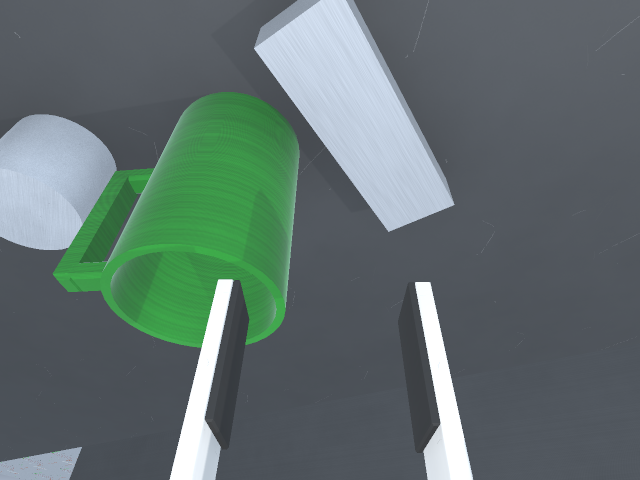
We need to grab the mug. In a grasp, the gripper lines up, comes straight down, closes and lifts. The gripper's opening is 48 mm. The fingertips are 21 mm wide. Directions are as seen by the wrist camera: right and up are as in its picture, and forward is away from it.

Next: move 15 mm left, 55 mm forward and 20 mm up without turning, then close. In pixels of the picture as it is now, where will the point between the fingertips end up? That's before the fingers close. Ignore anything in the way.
[287, 236]

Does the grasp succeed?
Yes

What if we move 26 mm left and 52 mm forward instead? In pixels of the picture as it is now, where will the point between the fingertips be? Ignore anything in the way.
[264, 283]

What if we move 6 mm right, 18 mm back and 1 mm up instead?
[346, 308]

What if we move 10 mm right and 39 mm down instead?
[354, 427]

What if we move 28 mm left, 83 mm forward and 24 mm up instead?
[267, 229]

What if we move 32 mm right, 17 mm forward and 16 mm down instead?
[415, 339]

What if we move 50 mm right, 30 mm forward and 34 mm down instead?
[453, 379]

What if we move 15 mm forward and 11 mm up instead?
[323, 263]

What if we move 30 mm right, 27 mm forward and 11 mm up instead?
[404, 260]
